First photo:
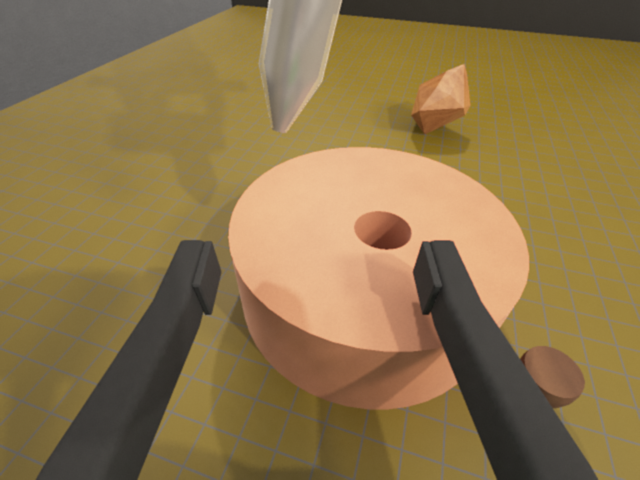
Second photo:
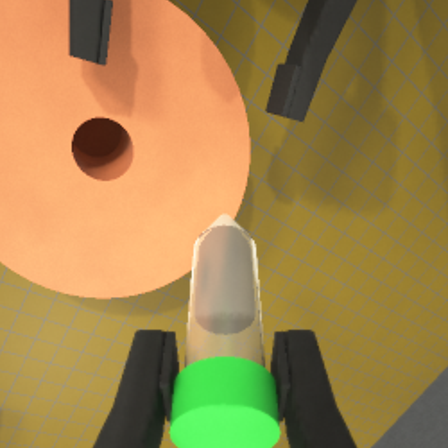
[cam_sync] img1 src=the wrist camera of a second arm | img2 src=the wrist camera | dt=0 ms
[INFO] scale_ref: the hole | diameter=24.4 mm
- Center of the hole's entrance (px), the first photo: (382, 229)
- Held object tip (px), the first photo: (278, 130)
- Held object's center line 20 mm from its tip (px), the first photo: (291, 71)
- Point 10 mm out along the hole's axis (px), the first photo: (386, 211)
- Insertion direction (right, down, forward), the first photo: [-0.02, 0.72, 0.69]
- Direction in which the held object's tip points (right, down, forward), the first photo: [-0.25, 0.86, 0.45]
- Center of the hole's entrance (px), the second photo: (103, 150)
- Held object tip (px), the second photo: (224, 220)
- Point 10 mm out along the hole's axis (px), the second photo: (105, 156)
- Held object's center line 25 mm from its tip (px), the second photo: (224, 261)
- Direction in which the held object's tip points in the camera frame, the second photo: [0.00, -0.73, 0.68]
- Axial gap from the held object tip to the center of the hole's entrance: 41 mm
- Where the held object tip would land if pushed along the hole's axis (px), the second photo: (197, 188)
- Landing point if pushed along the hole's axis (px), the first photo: (284, 216)

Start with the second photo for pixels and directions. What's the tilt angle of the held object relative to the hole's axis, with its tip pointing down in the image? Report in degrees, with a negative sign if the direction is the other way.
-11

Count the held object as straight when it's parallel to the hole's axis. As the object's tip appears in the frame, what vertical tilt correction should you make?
Tip tilted down

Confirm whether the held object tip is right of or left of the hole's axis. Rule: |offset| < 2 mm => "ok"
Right

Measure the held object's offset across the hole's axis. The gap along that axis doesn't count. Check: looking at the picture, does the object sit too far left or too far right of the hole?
Too far right

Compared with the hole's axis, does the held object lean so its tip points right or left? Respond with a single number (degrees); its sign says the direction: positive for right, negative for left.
18

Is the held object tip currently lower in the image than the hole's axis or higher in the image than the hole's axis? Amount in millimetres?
19 mm lower

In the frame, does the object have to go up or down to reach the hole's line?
It has to go up in the frame.
